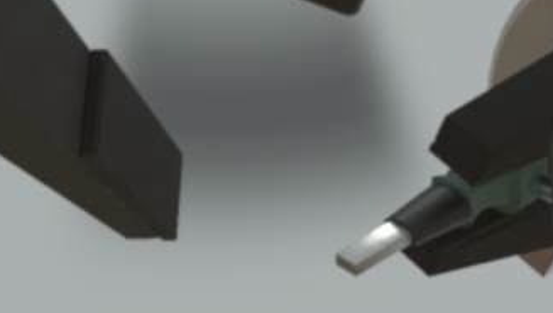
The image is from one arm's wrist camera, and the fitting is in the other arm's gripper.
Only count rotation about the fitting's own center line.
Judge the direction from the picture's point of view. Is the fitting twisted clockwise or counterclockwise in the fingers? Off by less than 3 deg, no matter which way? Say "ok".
counterclockwise
